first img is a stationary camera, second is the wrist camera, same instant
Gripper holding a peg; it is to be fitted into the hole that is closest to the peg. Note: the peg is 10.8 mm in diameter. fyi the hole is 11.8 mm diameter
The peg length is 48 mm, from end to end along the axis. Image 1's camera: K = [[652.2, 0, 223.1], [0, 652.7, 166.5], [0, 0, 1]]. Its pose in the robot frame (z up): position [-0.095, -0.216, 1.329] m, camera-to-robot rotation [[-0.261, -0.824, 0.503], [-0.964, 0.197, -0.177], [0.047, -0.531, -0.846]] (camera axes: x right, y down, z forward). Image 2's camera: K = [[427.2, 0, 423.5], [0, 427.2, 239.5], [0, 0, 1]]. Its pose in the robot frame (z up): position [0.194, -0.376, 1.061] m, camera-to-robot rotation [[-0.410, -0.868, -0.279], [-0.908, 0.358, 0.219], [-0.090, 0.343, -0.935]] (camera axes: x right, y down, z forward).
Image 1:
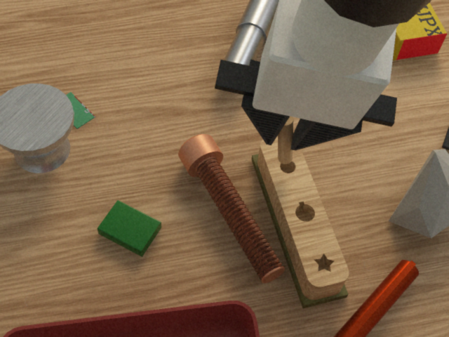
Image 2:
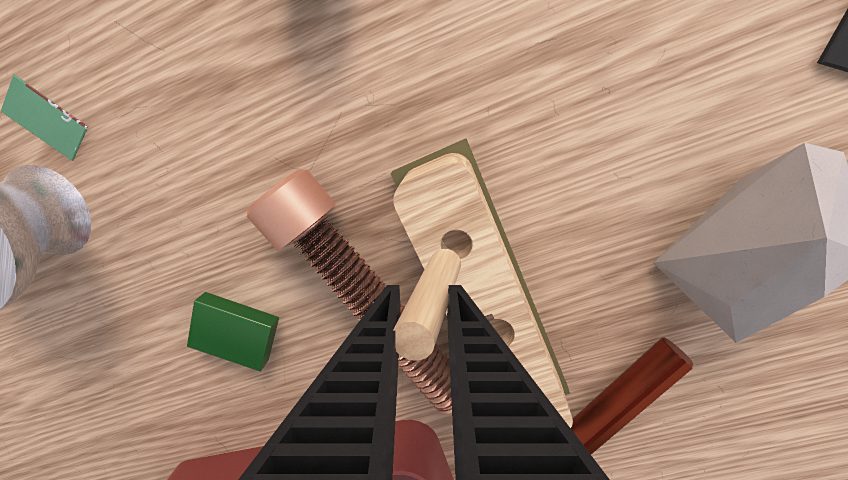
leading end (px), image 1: [285, 158]
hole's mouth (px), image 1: [287, 166]
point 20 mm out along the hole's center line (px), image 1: [291, 152]
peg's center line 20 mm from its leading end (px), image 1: [285, 142]
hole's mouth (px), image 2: [456, 245]
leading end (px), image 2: [445, 263]
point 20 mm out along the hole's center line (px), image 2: [455, 267]
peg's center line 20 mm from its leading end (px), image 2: [434, 289]
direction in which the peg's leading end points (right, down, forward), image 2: [0.21, -0.34, 0.92]
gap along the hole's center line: 13.2 mm
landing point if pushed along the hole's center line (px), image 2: [447, 249]
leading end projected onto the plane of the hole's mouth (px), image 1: [283, 167]
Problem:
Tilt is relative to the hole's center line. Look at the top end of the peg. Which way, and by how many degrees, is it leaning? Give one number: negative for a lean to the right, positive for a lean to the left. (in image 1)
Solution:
+7°
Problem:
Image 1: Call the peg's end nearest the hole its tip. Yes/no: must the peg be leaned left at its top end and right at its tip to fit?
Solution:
no
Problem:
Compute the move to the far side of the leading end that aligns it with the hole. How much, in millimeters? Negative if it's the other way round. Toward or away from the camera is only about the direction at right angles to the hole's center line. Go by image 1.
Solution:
+1.9
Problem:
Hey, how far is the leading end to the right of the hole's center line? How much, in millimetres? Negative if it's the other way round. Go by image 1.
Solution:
-3.3
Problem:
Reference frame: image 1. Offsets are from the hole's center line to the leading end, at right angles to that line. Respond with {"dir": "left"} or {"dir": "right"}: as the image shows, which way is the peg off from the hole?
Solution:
{"dir": "left"}
